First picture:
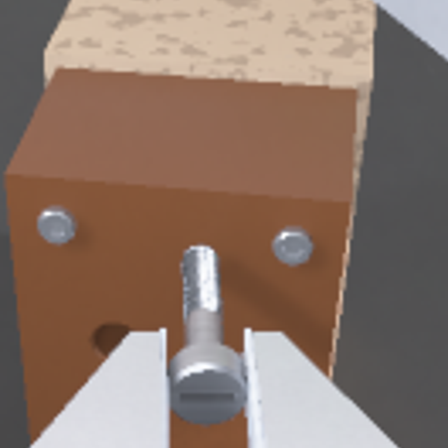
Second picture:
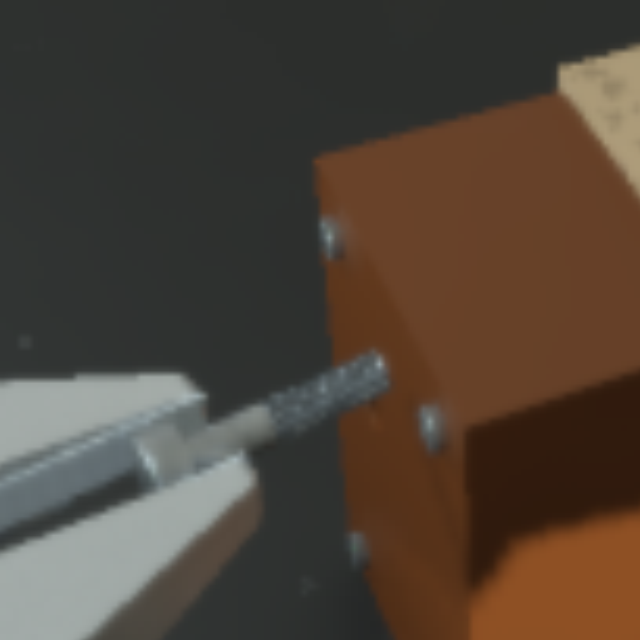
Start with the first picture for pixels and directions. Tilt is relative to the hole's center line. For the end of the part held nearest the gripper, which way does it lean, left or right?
right
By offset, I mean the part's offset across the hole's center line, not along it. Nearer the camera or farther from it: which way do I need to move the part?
Farther from it.
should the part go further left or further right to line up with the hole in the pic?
further left
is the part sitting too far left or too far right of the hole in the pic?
too far right
